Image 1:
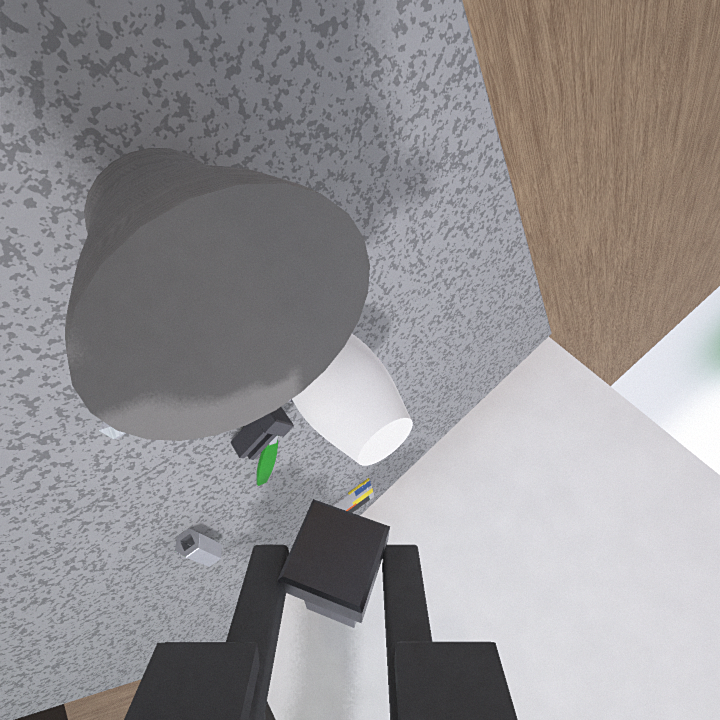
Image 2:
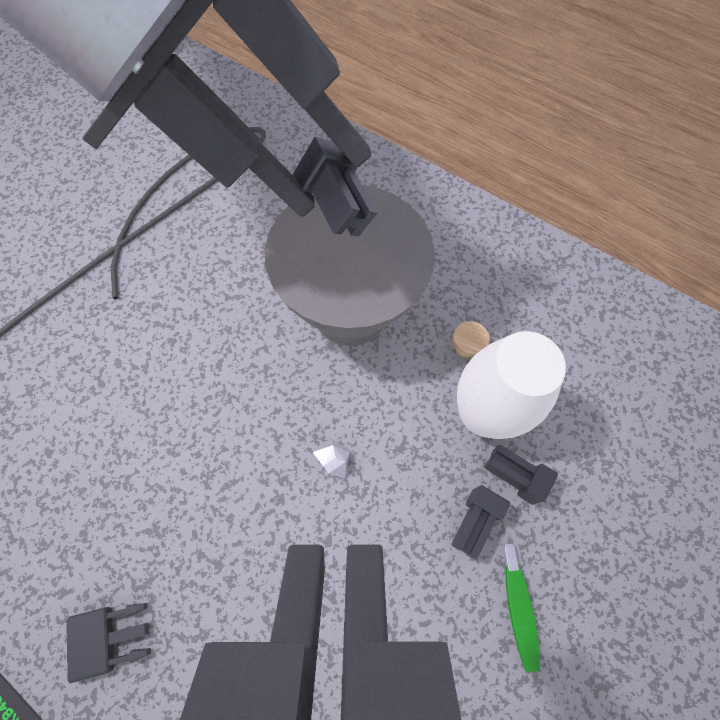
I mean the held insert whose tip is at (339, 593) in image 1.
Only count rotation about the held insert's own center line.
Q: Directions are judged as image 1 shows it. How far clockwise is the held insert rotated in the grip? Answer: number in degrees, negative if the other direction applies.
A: +20
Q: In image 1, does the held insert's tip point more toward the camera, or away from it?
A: Away
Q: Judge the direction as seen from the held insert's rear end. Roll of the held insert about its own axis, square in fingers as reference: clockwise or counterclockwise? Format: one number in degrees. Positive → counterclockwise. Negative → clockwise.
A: -20
